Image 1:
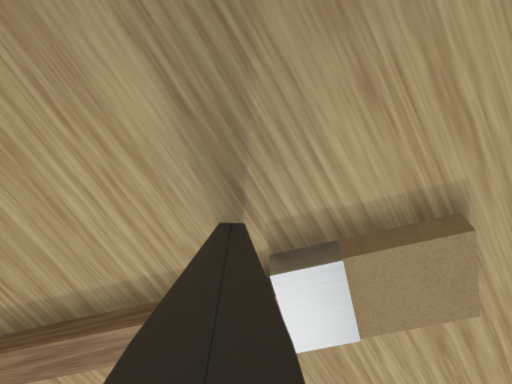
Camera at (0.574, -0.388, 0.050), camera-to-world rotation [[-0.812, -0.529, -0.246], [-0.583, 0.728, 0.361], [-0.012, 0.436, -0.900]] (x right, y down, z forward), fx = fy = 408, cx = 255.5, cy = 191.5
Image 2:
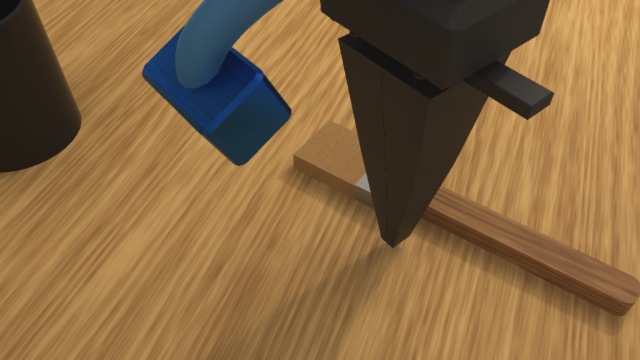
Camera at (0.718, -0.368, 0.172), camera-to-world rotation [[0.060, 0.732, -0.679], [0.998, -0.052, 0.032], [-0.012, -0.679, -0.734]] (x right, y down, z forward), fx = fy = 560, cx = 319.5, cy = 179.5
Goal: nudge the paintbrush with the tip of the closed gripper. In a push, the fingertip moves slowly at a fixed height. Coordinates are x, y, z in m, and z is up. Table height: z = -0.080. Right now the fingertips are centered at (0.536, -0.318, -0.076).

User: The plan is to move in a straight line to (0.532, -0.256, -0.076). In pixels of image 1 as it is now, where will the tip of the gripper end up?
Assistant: (156, 343)

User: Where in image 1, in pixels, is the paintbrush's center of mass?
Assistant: (257, 309)

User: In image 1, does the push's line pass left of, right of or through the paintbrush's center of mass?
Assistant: Left of it

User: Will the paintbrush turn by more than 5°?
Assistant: Yes
